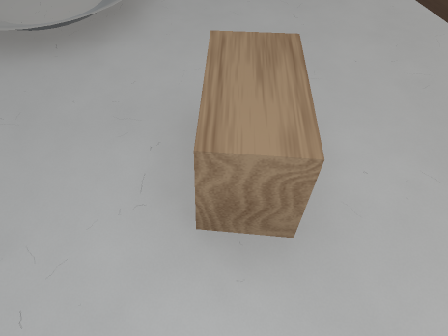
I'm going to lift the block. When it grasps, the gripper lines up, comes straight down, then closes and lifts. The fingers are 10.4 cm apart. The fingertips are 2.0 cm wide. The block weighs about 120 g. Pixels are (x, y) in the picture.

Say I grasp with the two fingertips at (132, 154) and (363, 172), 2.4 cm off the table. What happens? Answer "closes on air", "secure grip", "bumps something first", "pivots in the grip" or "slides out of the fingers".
secure grip
